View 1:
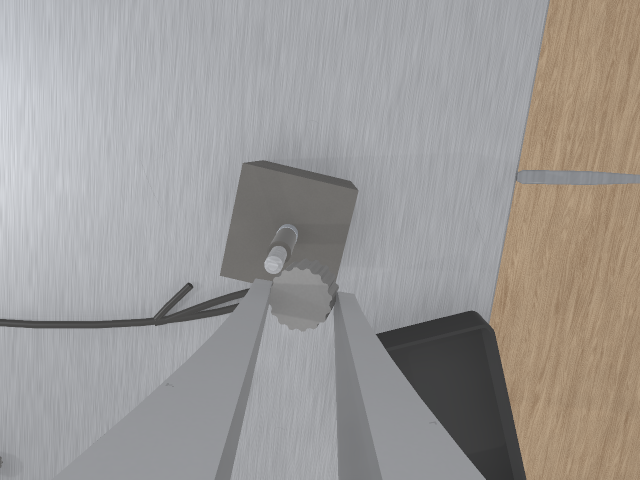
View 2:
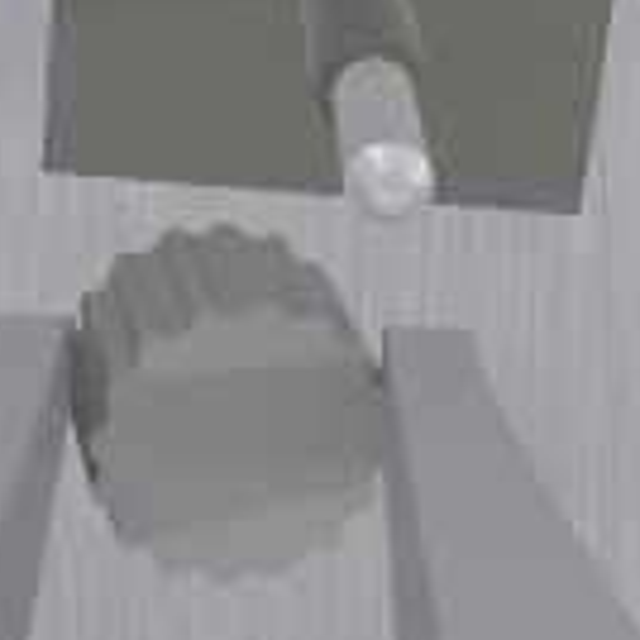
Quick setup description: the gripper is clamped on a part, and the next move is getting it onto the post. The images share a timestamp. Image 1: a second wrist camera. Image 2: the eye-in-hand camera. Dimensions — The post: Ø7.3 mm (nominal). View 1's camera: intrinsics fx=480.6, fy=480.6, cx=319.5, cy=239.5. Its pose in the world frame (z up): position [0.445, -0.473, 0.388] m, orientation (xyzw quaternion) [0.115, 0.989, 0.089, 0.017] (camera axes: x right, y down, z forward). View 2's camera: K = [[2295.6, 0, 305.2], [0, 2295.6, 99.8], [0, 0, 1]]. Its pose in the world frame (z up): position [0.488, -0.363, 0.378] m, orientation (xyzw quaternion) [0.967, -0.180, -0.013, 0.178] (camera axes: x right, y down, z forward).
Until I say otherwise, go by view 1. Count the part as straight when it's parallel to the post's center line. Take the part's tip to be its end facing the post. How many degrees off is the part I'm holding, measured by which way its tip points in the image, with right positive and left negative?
10°
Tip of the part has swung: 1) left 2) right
2
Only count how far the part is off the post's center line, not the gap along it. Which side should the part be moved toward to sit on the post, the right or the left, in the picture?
left
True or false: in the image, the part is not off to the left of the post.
True
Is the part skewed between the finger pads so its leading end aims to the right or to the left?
right
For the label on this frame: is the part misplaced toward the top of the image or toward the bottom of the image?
Bottom
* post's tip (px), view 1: (273, 266)
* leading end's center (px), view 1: (308, 288)
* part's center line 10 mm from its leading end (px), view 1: (301, 296)
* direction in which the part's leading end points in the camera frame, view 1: [0.19, -0.16, 0.97]
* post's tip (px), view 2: (390, 191)
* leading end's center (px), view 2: (206, 356)
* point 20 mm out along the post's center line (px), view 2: (410, 296)
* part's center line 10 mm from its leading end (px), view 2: (233, 422)
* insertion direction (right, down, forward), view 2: [-0.04, -0.35, 0.94]
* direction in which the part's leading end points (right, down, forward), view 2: [-0.22, -0.34, 0.92]
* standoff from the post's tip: 27 mm
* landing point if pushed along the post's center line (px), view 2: (207, 203)
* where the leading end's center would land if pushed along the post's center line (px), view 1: (311, 268)
